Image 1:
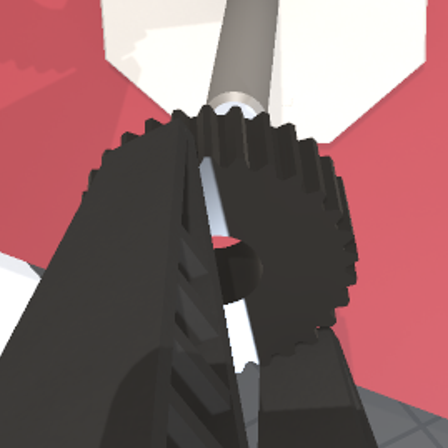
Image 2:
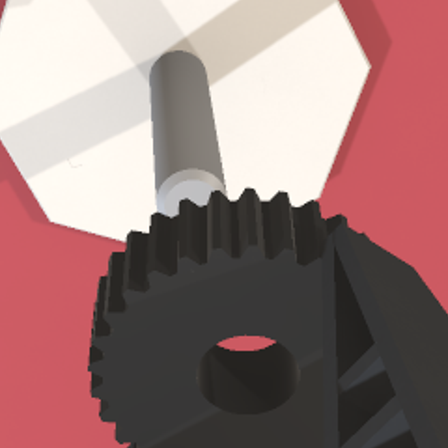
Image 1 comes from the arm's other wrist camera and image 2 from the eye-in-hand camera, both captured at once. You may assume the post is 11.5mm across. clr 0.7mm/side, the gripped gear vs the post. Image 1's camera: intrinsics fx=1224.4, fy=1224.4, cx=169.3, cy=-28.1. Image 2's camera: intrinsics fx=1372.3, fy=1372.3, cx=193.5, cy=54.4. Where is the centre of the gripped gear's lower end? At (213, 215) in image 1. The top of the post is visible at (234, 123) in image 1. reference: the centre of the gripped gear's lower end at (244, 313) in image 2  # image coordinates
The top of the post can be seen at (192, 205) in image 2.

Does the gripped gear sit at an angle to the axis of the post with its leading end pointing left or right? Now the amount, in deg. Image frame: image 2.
Right, 4 deg
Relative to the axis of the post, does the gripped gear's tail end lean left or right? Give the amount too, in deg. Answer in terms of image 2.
Left, 4 deg
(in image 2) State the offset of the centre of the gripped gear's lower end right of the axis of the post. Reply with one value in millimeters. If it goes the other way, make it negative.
+5
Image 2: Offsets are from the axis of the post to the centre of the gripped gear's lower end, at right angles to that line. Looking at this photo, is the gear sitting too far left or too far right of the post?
It's sitting too far right.
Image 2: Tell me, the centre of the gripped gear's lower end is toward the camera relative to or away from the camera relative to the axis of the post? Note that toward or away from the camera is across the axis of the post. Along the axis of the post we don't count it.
Toward
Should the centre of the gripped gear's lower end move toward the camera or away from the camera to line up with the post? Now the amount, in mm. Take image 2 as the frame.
Away, 2 mm
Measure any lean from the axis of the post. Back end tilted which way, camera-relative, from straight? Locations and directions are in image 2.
Away from the camera.
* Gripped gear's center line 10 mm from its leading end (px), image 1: (216, 260)
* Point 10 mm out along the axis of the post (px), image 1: (230, 151)
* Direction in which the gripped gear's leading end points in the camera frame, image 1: [0.00, -0.48, 0.88]
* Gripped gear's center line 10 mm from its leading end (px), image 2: (247, 364)
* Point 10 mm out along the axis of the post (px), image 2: (195, 233)
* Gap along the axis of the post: 39 mm
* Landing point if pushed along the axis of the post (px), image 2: (224, 189)
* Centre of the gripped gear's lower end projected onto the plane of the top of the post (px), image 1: (233, 95)
